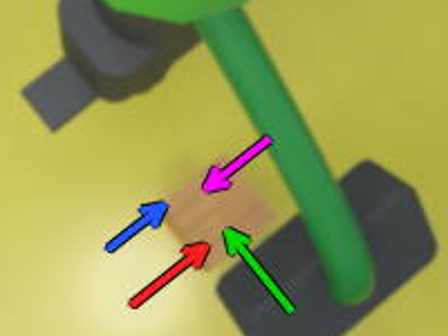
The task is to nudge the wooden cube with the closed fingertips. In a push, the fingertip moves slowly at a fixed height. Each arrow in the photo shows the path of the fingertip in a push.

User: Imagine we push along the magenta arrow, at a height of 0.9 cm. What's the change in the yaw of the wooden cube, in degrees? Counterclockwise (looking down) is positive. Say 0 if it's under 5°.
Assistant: 17
